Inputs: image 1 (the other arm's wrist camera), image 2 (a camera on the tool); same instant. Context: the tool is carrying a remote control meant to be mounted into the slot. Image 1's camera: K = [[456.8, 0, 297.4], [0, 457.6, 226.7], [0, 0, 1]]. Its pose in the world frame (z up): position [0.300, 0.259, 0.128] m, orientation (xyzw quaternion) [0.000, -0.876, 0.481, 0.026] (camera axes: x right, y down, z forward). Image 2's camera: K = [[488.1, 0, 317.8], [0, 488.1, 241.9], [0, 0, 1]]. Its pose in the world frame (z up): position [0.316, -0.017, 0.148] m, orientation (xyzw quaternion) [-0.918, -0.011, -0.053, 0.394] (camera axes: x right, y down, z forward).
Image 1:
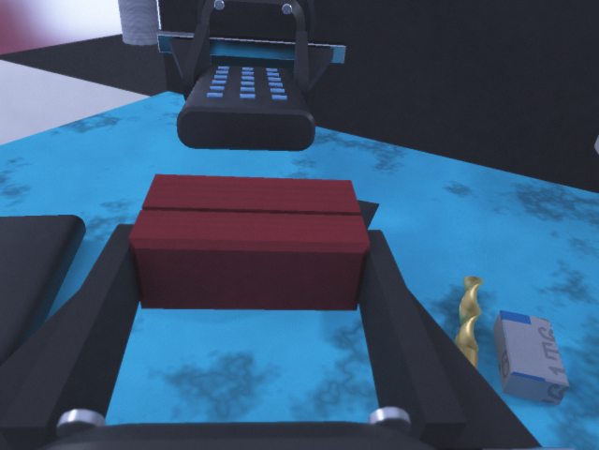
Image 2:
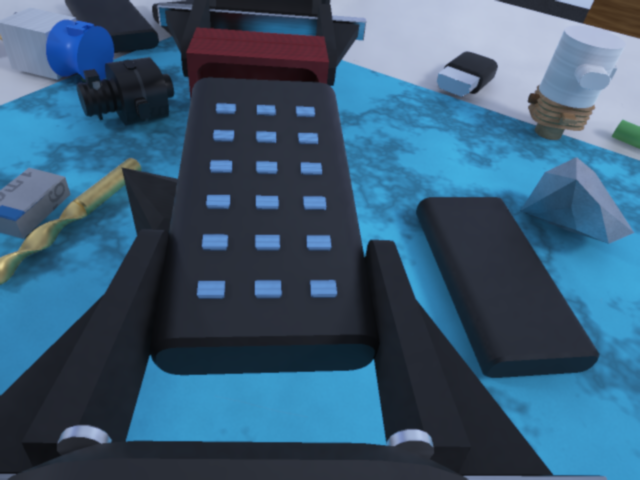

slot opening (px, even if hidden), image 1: (254, 210)
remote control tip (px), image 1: (247, 130)
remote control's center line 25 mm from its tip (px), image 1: (247, 111)
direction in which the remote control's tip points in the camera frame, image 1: [0.09, 0.46, -0.88]
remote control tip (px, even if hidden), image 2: (265, 97)
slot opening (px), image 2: (258, 85)
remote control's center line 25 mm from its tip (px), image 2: (265, 148)
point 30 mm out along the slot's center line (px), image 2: (254, 123)
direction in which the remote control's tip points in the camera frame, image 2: [-0.08, -0.76, 0.65]
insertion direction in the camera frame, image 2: [-0.05, -0.66, 0.75]
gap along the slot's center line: 31 mm
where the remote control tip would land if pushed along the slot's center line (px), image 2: (267, 60)
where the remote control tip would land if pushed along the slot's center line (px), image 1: (242, 179)
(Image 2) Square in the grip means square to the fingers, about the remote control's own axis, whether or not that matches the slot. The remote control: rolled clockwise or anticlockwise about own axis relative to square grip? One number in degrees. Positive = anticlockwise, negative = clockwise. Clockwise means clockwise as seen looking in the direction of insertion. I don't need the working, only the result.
0
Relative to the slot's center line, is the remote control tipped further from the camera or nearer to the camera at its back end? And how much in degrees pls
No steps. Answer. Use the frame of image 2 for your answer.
8 degrees further
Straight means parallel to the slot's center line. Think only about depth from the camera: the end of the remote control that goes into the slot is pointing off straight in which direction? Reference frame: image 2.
Toward the camera
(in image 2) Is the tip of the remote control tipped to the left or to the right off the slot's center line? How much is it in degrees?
3 degrees left
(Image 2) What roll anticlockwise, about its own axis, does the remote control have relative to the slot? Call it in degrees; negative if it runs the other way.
0
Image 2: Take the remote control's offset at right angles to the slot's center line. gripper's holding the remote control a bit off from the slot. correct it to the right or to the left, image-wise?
to the left
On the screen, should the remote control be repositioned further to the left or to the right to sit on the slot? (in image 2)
It should be repositioned further to the left.
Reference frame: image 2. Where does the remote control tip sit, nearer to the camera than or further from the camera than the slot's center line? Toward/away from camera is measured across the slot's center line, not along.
nearer
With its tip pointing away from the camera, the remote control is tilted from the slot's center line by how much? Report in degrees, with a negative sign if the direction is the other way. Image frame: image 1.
-8
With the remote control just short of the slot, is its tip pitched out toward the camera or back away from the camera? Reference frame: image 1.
Out toward the camera
